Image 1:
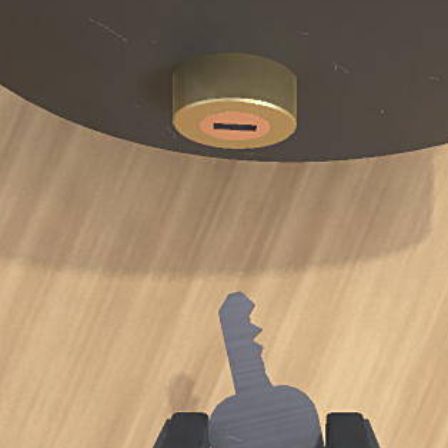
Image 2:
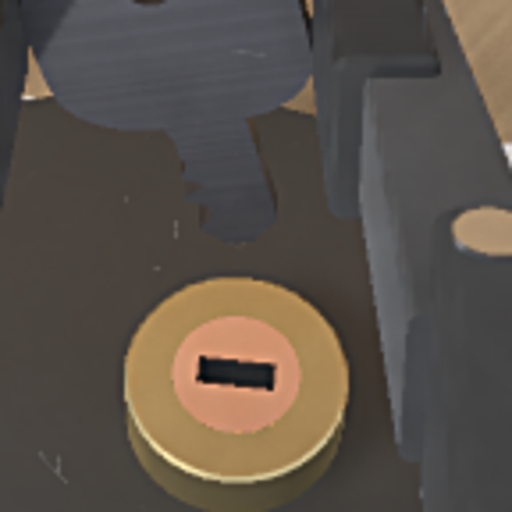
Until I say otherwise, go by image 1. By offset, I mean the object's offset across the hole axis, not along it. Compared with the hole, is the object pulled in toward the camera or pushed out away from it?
Pulled in
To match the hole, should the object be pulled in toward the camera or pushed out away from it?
Pushed out
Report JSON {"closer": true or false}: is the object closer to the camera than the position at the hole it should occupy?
{"closer": true}
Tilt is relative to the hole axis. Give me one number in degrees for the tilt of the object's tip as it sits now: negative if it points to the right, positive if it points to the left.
+12°
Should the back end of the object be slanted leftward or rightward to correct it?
It should be slanted leftward.
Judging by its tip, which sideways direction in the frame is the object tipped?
Left
